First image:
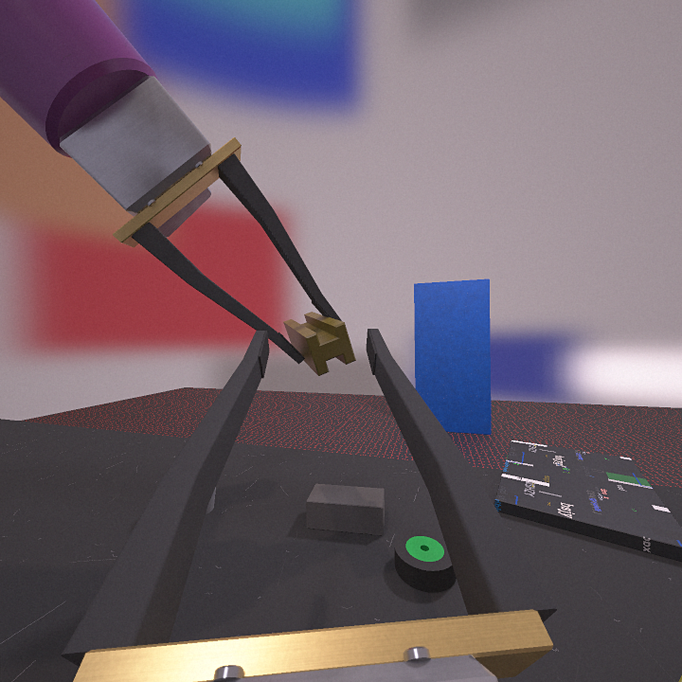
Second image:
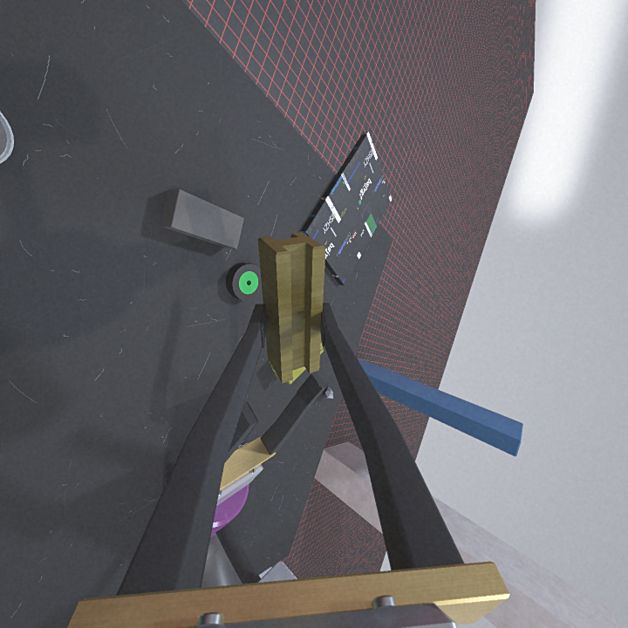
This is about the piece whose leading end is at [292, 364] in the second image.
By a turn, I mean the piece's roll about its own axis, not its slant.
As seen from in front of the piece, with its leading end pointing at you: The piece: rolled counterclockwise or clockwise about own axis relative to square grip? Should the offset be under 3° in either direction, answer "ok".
Clockwise
